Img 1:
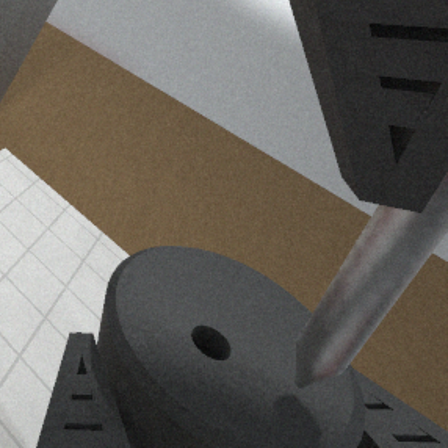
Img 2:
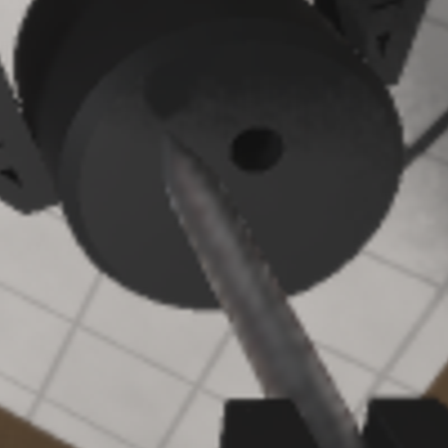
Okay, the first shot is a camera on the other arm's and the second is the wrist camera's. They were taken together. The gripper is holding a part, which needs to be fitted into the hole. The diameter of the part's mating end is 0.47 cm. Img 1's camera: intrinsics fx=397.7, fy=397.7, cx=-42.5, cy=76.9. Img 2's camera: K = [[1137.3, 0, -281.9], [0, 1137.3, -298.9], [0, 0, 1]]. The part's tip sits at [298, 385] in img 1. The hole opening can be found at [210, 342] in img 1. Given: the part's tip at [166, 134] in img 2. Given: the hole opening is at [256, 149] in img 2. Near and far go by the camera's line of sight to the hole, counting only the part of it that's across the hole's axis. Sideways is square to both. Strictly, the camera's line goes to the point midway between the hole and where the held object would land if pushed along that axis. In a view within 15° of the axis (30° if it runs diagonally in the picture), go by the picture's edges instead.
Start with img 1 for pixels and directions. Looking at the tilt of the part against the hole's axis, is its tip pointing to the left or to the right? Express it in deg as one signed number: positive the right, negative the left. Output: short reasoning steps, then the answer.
Tip at [298, 385]
20 mm back along its center line: [367, 283]
If it were straight, that would be at [357, 280]
The difference has a component of 10.9 px to the right
At about 13.82 px/mm, that's 10.9 / 13.82 = 0.8 mm
Its rear end leans asin(0.8 / 20) = 2° that way, so its tip points to the left
Answer: -2
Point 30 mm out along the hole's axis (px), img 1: [269, 181]
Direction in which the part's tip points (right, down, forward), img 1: [0.01, 0.90, 0.44]
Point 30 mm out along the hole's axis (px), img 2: [444, 422]
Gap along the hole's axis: 1.7 mm
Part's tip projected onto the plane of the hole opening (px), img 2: [159, 123]
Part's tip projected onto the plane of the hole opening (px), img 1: [294, 392]
